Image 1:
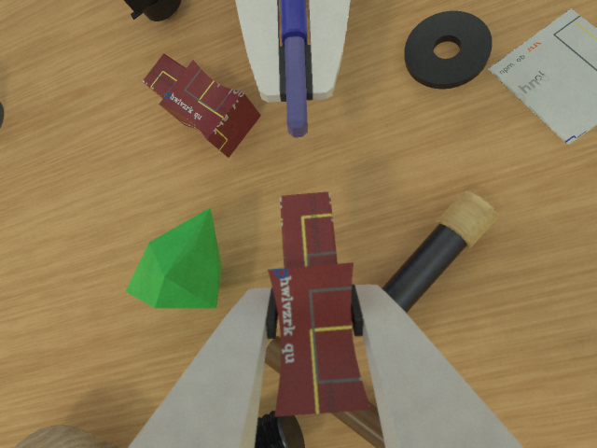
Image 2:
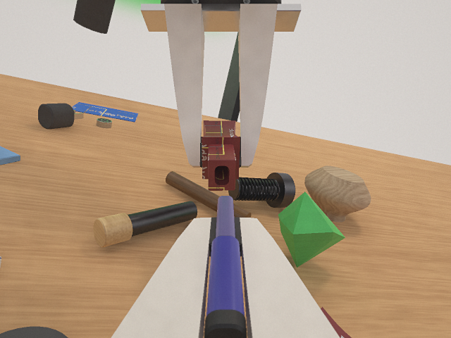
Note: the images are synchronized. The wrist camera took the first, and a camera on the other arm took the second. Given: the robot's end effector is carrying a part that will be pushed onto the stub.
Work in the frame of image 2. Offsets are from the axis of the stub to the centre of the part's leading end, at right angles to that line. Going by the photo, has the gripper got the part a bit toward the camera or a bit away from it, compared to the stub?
A bit toward the camera, 3.8 mm.

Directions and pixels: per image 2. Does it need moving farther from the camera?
Yes.

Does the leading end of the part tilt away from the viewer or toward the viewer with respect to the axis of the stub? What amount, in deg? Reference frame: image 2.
Away, 5°

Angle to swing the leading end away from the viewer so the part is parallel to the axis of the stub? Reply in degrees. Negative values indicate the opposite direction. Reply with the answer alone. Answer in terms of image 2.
-5

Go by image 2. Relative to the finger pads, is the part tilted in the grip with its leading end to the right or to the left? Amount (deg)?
Right, 2°

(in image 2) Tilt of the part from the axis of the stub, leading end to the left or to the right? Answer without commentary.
Right

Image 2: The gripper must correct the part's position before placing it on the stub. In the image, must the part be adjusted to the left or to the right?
To the right
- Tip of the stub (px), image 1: (297, 132)
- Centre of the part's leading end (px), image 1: (305, 204)
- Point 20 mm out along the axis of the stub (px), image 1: (299, 190)
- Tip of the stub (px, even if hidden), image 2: (225, 204)
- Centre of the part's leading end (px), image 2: (221, 175)
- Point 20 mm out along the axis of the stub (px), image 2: (225, 186)
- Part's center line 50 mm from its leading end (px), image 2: (219, 142)
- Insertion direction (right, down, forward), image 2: [0.00, 0.34, -0.94]
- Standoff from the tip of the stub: 26.0 mm
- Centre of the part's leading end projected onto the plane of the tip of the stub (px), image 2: (221, 197)
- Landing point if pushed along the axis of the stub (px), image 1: (303, 127)
